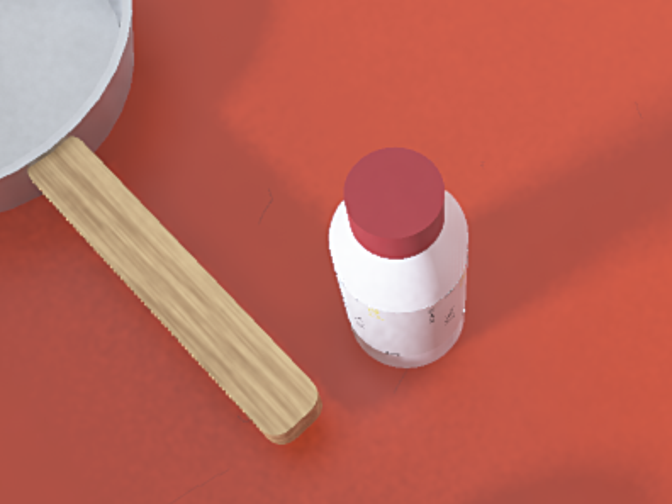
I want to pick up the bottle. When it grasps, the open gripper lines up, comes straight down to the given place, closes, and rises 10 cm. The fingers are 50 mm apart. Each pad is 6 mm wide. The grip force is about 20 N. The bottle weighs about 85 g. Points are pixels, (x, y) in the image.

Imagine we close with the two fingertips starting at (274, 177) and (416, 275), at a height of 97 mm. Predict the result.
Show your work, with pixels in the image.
Way in: clear.
The fingers overlap it by 5 mm from their tips.
They only catch its edge, so the first finger pushes it aside.
Answer: A finger catches its edge, and pushes it aside.
